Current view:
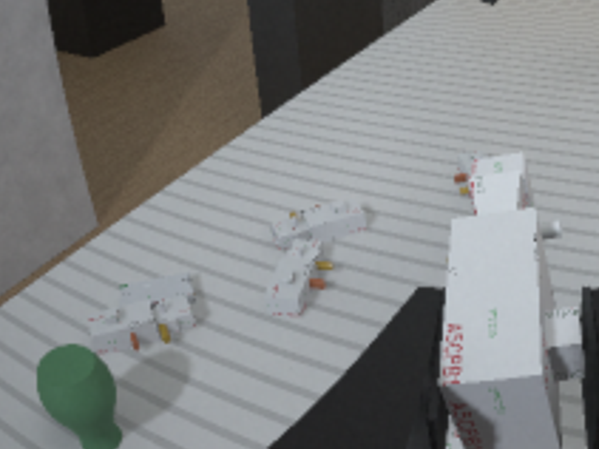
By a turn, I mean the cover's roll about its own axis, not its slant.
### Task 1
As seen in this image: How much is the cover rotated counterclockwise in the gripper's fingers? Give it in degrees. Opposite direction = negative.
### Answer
10
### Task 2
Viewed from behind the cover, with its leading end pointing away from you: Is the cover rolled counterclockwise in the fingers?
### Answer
Yes
